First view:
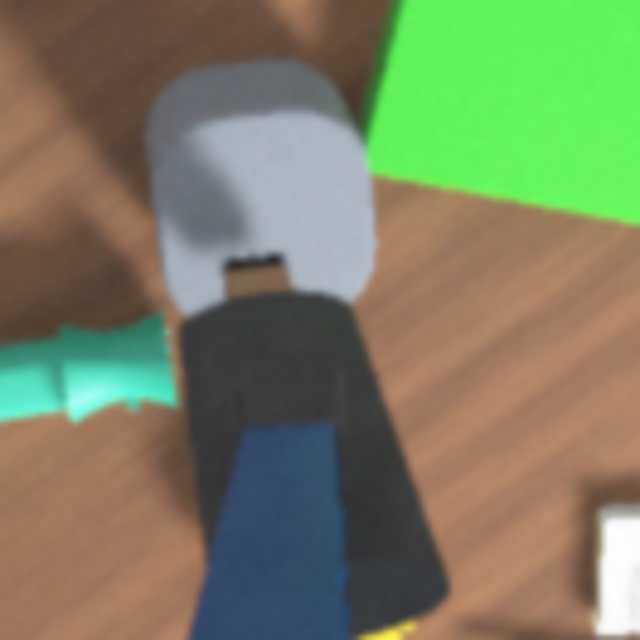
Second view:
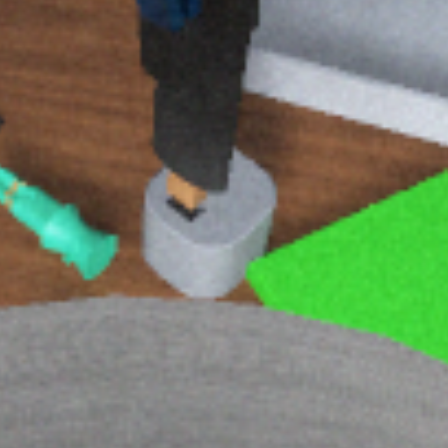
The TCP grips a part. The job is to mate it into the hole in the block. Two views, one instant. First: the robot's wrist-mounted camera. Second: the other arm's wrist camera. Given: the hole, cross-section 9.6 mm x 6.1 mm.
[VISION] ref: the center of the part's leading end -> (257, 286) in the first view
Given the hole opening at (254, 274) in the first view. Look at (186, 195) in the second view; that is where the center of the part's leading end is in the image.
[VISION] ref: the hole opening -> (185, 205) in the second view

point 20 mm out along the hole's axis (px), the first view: (267, 330)
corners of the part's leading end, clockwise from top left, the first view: (224, 272), (286, 265), (289, 300), (228, 308)
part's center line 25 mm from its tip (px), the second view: (192, 134)
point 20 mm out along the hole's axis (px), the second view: (190, 158)
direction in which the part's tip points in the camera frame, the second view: [-0.02, 0.47, 0.88]
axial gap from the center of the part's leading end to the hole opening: 5 mm
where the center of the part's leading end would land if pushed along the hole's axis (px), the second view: (185, 205)
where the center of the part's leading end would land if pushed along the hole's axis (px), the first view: (254, 274)
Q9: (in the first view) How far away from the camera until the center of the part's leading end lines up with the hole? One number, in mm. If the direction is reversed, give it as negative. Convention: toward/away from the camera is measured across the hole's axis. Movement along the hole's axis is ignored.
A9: 0
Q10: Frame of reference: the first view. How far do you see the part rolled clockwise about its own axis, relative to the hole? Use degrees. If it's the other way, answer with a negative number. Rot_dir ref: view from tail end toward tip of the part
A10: 0
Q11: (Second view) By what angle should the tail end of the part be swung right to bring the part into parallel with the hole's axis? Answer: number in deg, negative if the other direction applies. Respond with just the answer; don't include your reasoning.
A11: 0
